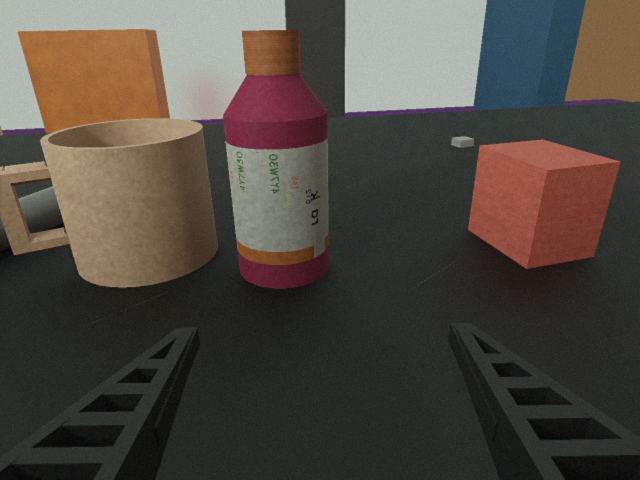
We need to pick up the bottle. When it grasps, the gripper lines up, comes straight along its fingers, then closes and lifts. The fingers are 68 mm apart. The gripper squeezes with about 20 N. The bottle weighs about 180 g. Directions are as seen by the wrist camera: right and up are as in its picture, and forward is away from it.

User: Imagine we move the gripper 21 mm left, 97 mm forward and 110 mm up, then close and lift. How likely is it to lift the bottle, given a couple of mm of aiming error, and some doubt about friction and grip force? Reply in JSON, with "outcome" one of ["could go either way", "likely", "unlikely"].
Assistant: {"outcome": "could go either way"}
